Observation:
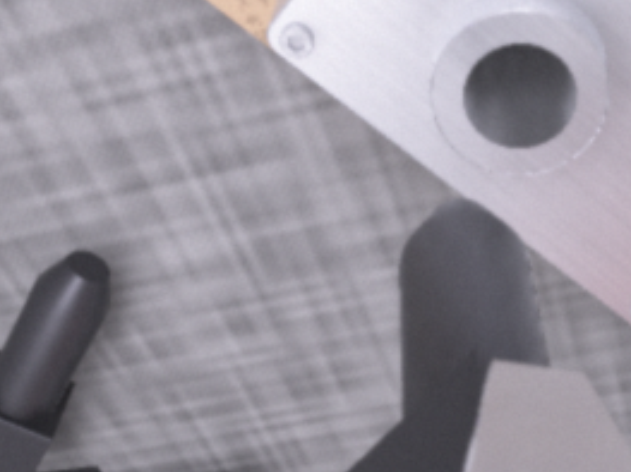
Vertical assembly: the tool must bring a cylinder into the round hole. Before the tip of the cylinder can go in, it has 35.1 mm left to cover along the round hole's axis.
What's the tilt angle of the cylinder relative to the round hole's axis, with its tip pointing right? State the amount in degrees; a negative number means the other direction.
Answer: -4.7
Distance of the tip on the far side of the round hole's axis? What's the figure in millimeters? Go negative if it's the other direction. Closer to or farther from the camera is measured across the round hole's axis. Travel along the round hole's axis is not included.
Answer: 6.0
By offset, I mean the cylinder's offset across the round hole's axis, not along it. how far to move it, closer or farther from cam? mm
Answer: closer, 6.0 mm
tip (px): (460, 229)
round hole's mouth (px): (519, 97)
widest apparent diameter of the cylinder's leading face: 70 px
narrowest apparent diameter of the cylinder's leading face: 61 px
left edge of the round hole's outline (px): (462, 97)
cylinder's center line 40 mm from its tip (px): (475, 369)
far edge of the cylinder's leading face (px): (460, 259)
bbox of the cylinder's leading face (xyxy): [425, 198, 494, 259]
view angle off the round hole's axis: 28.2°
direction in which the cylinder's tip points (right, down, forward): [-0.08, -0.66, 0.74]
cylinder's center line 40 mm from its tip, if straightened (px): (453, 386)
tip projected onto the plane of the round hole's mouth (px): (464, 125)
